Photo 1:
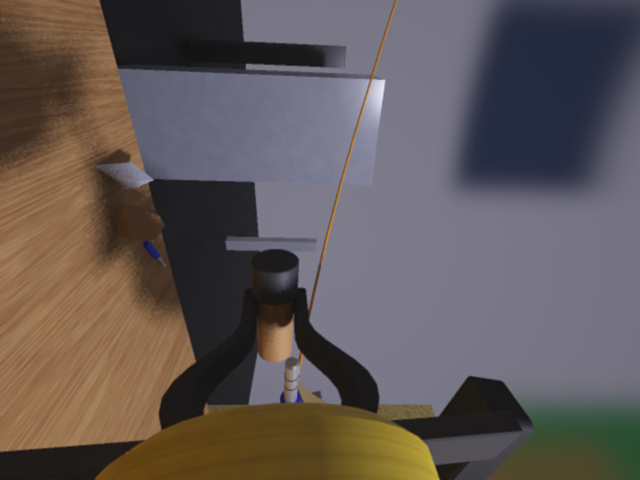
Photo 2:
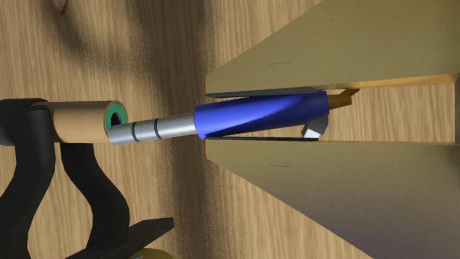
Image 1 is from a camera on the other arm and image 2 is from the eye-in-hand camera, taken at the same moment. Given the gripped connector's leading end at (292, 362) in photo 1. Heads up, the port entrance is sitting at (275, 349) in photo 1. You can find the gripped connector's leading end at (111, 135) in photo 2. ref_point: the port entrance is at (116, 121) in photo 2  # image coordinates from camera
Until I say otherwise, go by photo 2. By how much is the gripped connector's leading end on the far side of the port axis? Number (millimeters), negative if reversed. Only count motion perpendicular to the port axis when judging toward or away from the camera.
-7.7

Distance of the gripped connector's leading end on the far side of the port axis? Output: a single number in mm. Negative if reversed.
-7.7

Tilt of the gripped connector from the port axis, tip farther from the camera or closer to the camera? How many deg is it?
0 deg

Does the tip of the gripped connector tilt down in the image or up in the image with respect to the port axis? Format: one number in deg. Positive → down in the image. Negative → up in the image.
8

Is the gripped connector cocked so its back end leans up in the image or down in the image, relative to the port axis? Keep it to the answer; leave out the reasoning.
Up

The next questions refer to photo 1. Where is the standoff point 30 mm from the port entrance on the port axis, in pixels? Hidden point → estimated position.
(274, 394)

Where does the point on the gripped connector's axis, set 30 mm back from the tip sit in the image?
(290, 398)

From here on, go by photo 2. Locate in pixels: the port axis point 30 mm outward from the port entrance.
(199, 121)

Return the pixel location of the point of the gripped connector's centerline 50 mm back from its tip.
(267, 111)

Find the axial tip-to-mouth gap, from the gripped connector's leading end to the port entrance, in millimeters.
3.2 mm

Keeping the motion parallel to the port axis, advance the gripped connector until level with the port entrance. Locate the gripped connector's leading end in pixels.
(102, 135)

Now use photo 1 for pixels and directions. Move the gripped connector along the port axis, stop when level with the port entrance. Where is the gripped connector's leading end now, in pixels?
(292, 356)
